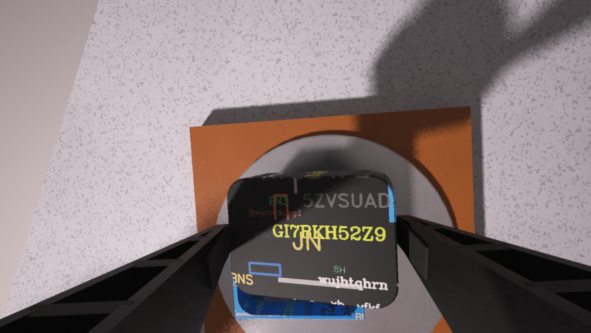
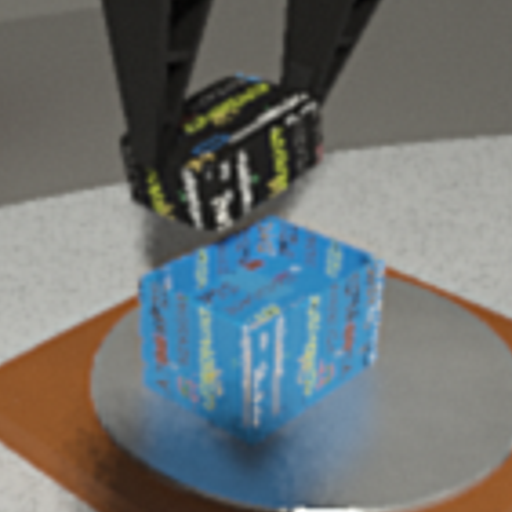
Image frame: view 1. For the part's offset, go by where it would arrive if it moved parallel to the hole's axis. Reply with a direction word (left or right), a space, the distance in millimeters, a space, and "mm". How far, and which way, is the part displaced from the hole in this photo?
right 5.5 mm
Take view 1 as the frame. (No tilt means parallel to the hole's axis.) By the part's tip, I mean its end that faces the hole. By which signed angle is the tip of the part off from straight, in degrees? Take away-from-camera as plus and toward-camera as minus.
-3°
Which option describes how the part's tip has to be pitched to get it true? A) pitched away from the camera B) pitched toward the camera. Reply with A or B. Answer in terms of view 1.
A
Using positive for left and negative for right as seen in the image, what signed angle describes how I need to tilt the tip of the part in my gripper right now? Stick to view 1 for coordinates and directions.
11°
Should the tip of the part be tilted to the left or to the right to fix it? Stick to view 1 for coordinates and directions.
The tip should be tilted to the left.
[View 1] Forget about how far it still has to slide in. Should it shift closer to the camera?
No
